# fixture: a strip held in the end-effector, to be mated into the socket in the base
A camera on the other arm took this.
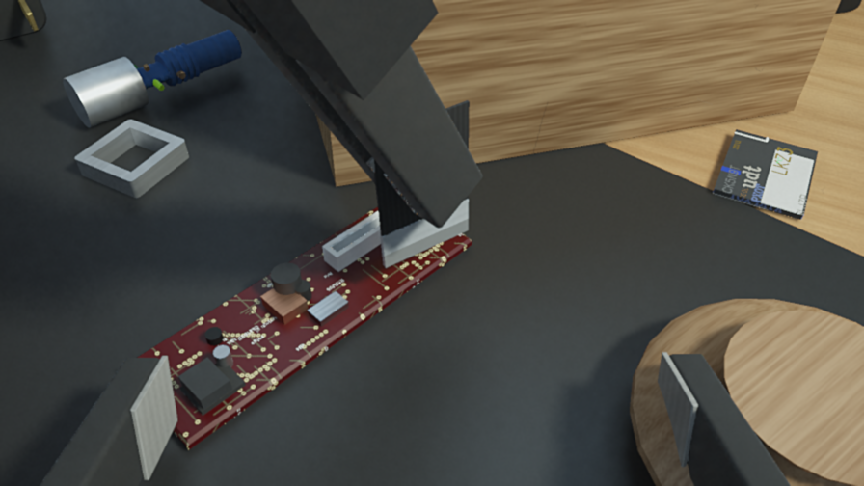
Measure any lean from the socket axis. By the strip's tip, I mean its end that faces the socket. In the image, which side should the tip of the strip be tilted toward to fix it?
Left
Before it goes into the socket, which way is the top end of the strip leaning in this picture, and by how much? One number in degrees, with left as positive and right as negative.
2.0°
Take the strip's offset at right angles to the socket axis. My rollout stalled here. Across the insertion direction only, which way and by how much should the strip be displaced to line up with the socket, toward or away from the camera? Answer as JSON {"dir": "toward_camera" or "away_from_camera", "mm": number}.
{"dir": "away_from_camera", "mm": 13.6}
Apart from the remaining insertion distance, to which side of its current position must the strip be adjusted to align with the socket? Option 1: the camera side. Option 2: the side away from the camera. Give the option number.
2
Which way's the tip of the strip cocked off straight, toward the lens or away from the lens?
Away
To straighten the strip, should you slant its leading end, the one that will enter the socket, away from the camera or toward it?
toward
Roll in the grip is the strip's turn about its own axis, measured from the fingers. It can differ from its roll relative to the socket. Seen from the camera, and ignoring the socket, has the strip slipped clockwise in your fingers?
Yes
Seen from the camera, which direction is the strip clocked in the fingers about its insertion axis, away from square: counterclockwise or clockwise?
clockwise
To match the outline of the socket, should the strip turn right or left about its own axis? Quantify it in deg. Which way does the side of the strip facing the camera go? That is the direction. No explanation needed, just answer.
right, 13.9°
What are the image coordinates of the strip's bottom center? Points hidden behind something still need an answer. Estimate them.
(426, 247)
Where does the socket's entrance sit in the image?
(370, 225)
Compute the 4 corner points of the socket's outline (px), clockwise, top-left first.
(331, 246), (401, 201), (408, 205), (337, 251)
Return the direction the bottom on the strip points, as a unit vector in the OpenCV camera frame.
[0.02, 0.69, 0.73]
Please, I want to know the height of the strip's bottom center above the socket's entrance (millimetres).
5.1 mm
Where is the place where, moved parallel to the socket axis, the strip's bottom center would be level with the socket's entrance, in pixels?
(426, 262)
